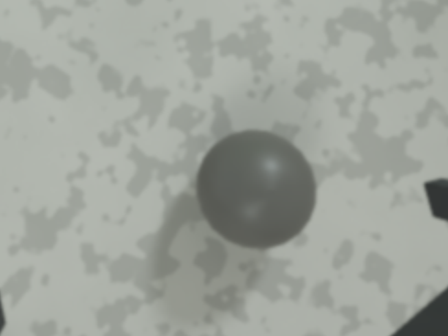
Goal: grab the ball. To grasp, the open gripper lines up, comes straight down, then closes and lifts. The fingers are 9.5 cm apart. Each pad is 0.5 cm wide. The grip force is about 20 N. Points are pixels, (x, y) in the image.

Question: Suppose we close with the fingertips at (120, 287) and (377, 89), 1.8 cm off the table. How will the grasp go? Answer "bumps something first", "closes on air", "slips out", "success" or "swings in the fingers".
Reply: success
